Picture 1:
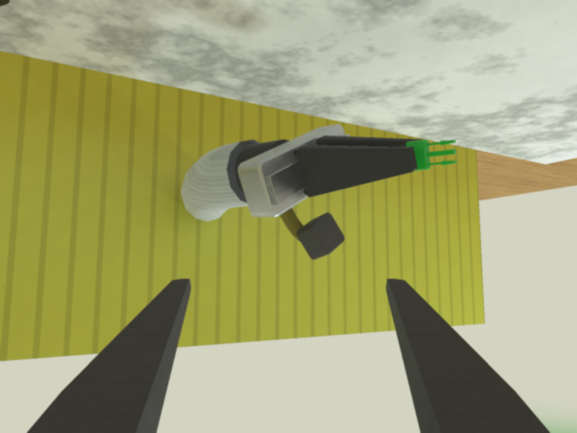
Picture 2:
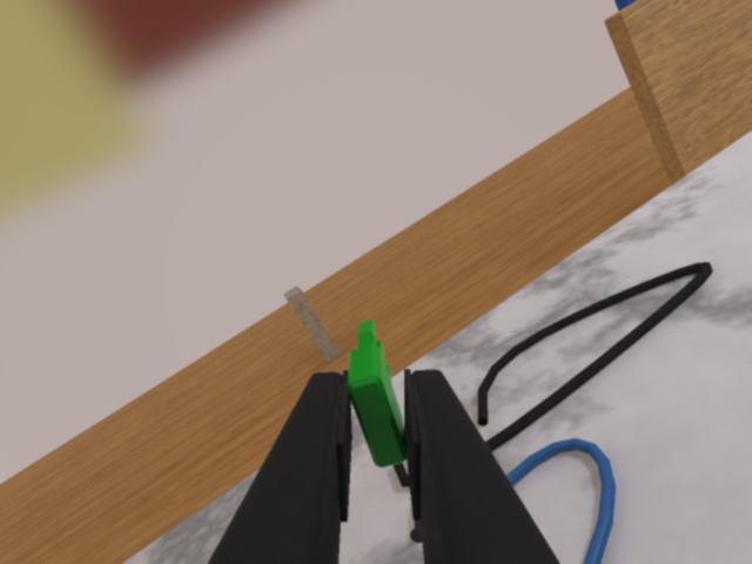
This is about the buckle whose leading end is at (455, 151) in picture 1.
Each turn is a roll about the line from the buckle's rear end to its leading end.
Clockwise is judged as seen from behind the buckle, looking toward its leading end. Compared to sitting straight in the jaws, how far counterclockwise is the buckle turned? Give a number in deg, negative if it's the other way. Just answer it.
16

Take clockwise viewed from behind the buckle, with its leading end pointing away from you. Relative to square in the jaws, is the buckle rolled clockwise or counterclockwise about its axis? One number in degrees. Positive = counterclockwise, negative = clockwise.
16

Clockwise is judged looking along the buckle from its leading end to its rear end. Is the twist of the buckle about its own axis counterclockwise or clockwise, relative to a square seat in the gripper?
clockwise
